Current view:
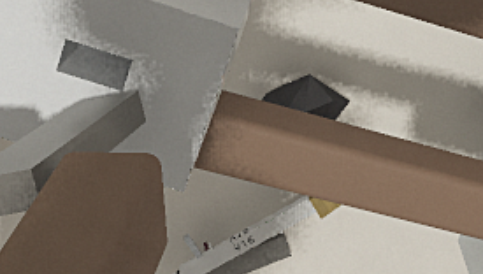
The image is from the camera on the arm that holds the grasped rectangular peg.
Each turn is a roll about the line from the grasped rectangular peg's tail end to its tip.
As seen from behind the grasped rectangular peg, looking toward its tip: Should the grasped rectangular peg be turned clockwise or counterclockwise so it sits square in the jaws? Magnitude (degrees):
13 deg clockwise
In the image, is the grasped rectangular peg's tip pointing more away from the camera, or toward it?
Away
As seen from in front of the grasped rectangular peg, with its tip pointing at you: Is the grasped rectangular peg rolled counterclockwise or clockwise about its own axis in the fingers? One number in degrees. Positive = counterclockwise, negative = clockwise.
-13
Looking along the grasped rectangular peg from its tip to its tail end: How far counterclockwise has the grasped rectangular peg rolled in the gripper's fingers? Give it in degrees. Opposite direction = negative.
-13
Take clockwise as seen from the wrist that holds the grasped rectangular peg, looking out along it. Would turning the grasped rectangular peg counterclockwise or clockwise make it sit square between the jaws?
Clockwise
